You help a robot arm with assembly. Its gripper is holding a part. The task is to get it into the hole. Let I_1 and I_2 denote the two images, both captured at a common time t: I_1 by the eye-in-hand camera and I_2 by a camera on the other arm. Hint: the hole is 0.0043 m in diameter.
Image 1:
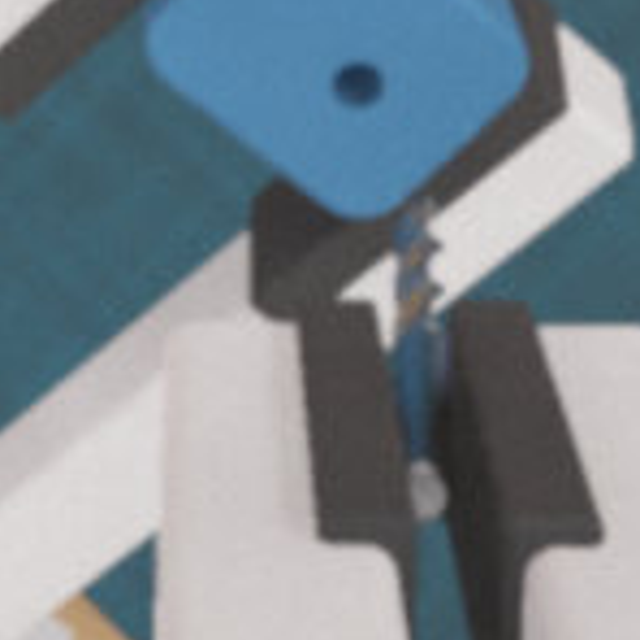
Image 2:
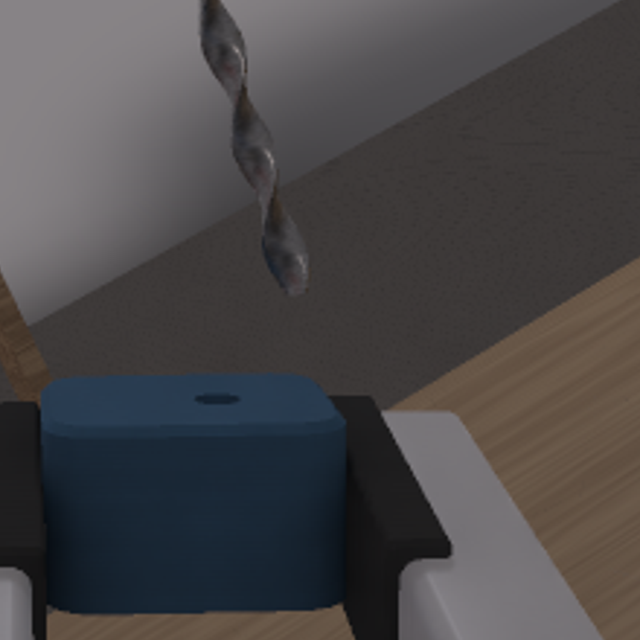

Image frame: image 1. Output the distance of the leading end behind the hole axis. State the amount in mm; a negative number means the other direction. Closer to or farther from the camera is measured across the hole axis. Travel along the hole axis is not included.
7.0
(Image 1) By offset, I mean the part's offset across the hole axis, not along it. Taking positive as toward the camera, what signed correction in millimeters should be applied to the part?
+7.0 mm
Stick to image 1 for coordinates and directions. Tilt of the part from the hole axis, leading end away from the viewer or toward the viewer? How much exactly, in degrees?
Away, 16°
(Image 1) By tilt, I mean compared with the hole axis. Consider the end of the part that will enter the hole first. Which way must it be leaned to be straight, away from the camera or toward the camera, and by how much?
Toward the camera, 16°
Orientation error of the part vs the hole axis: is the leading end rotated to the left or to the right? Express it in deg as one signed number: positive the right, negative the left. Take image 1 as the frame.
4
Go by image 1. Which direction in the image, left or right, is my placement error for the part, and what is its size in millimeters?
Right, 2.4 mm
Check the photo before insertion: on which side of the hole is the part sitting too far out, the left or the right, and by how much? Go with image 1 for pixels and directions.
The right, 2.4 mm
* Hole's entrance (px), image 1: x=358, y=85
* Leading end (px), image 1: x=419, y=219
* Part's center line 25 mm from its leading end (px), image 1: x=419, y=332
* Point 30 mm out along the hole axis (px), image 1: x=404, y=299
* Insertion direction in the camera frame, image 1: [-0.05, -0.43, 0.90]
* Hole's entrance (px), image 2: x=217, y=399
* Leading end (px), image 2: x=297, y=292
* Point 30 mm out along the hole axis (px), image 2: x=214, y=72
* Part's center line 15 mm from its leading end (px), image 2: x=249, y=133
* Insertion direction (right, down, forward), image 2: [0.01, 1.00, 0.08]
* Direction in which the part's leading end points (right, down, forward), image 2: [0.29, 0.96, -0.02]
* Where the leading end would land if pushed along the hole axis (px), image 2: x=297, y=402
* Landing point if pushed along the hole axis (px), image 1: x=403, y=151
